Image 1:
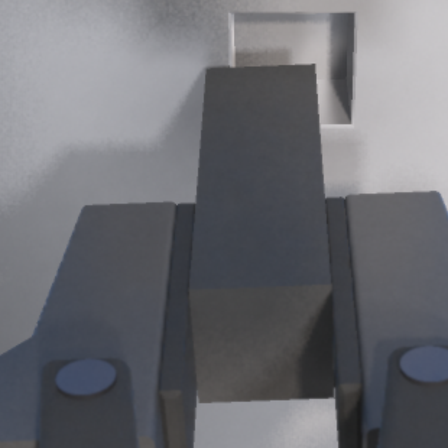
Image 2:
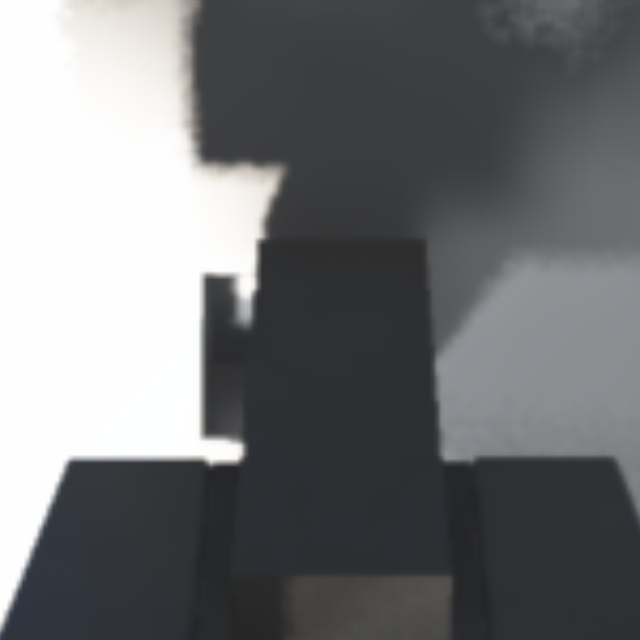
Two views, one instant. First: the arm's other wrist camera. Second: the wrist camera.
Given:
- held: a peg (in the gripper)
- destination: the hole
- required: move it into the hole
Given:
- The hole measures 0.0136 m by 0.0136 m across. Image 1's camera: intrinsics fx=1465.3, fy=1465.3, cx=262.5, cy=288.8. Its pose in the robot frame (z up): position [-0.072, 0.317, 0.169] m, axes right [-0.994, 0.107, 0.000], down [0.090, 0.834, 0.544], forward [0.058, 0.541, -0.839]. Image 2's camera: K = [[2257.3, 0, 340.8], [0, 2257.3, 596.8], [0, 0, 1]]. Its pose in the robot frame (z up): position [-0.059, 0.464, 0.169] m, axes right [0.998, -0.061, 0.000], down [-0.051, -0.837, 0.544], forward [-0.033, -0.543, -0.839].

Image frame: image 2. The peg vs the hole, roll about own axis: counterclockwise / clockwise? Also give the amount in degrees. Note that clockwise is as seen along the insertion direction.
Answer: 2.3° counterclockwise
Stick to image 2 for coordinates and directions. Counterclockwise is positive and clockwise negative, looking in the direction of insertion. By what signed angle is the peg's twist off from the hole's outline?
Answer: +2.3°
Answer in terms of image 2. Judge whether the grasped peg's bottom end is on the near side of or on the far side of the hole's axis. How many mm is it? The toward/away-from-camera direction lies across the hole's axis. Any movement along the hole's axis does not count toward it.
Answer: 5 mm to the near side
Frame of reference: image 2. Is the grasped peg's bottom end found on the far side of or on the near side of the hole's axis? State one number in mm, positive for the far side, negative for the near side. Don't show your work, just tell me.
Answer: -5
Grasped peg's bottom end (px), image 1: [263, 115]
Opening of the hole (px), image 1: [292, 71]
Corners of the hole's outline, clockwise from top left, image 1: [231, 14], [355, 14], [351, 125], [233, 126]
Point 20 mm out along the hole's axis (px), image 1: [296, 154]
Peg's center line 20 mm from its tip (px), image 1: [263, 202]
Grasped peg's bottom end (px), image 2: [341, 315]
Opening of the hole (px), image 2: [294, 361]
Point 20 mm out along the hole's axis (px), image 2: [288, 497]
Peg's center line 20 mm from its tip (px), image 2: [341, 448]
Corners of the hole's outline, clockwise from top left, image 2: [203, 275], [389, 282], [380, 444], [202, 438]
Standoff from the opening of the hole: 2 mm
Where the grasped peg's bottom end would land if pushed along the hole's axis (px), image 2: [341, 306]
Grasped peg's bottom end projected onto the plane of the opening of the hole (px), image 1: [263, 109]
